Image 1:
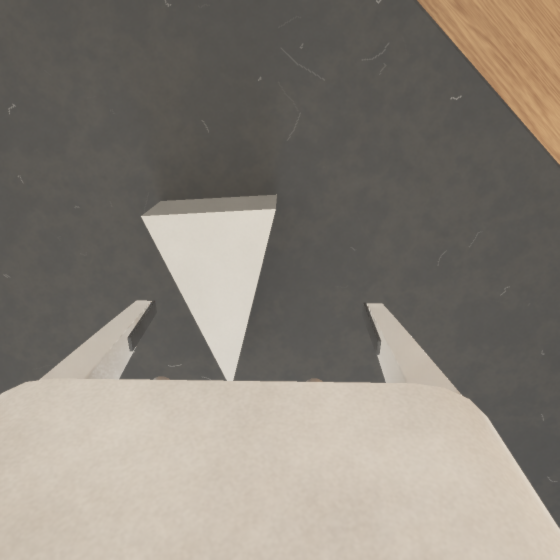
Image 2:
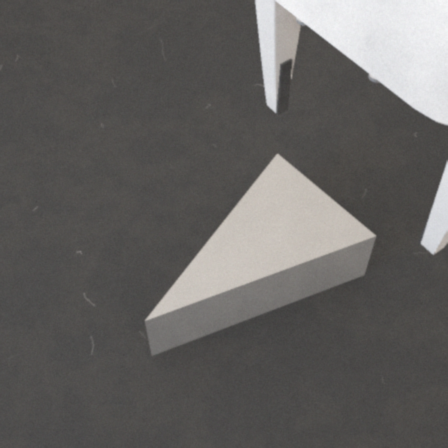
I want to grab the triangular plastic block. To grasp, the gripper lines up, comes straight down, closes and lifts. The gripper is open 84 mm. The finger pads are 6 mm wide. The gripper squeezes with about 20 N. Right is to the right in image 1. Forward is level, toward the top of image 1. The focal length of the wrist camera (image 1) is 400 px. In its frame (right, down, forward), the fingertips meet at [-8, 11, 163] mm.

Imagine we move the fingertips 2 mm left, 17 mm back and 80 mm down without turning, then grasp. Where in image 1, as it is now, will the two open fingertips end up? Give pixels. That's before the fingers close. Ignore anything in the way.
[195, 270] and [333, 271]

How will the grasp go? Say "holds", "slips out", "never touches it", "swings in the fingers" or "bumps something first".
bumps something first

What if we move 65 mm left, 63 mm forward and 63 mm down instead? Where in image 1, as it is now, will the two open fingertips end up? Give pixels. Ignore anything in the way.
[46, 132] and [217, 134]

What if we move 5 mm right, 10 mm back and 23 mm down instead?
[184, 302] and [362, 304]
